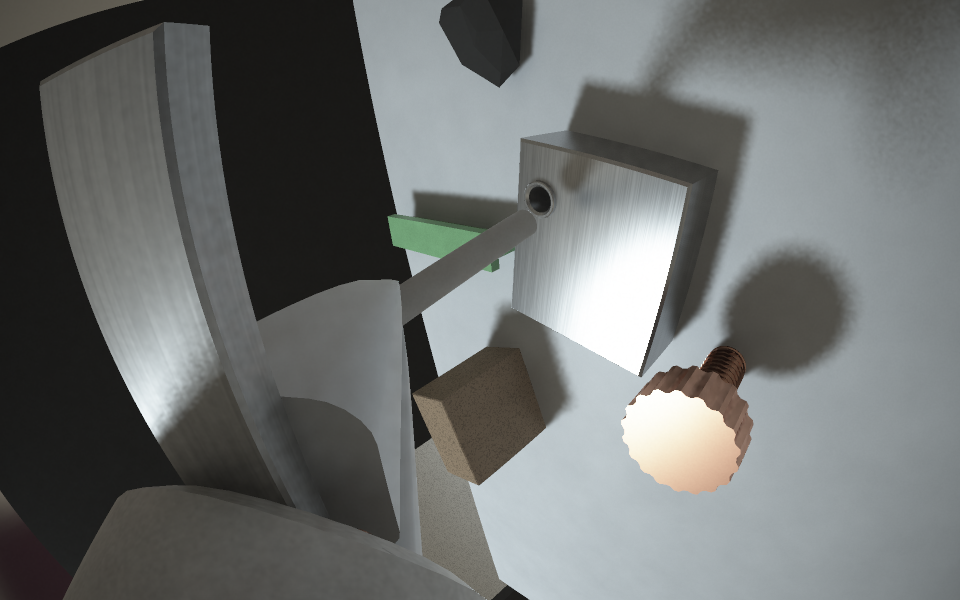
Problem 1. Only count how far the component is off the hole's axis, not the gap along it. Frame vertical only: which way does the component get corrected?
Toward the top
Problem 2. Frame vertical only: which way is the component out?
Toward the bottom
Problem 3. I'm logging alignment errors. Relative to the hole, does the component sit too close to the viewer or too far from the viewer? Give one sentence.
It sits too close to the viewer.
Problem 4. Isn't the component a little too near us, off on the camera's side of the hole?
Yes
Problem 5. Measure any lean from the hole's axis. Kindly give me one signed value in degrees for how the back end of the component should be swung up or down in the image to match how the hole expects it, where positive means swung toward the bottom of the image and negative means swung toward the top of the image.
-7°
